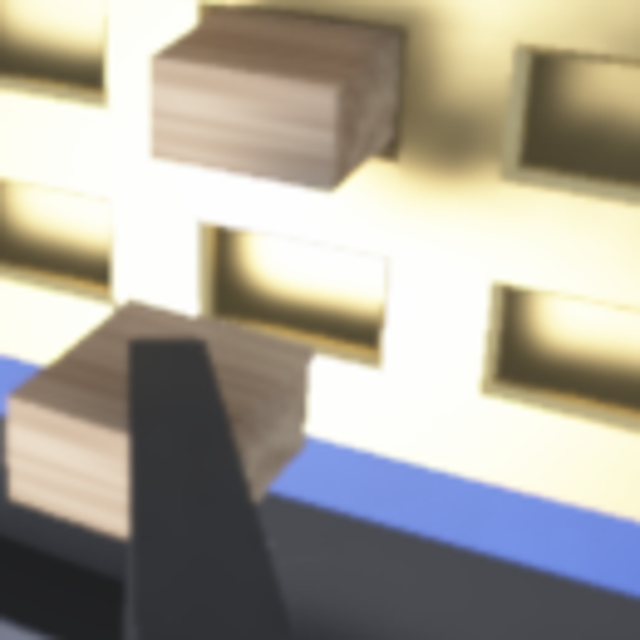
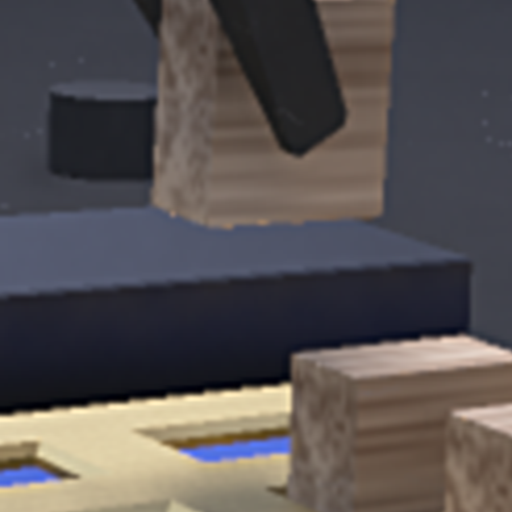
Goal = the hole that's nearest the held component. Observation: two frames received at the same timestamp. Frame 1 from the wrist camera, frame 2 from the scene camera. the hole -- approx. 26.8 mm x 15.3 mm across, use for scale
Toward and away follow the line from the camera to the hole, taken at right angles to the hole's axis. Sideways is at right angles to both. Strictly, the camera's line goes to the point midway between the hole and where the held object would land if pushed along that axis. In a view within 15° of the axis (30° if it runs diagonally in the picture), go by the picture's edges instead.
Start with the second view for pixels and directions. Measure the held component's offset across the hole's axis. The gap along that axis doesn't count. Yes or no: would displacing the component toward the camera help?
No
